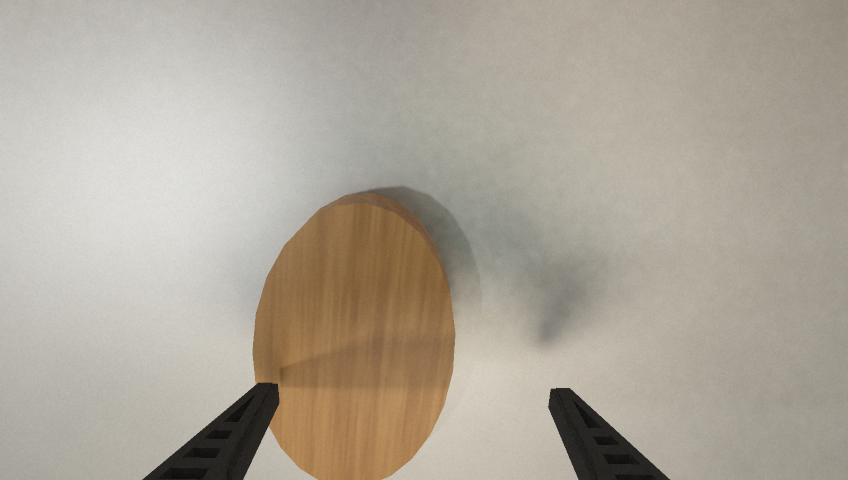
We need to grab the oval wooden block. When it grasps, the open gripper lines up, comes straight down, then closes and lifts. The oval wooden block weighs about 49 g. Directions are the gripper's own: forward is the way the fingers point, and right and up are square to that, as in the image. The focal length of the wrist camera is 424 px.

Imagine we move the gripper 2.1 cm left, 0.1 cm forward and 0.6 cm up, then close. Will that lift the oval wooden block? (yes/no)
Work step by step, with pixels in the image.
Open fingertips: [212, 372] and [484, 377]
Their height above the table: 2.1 cm
Way in: clear.
Between the pads: nothing. They close 0.6 cm short of it.
Answer: no

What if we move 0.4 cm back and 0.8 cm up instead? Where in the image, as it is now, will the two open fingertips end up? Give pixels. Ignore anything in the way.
[273, 378] and [555, 383]

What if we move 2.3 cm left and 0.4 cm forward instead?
[211, 383] and [475, 387]

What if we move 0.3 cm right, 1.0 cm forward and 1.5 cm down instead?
[300, 410] and [544, 414]
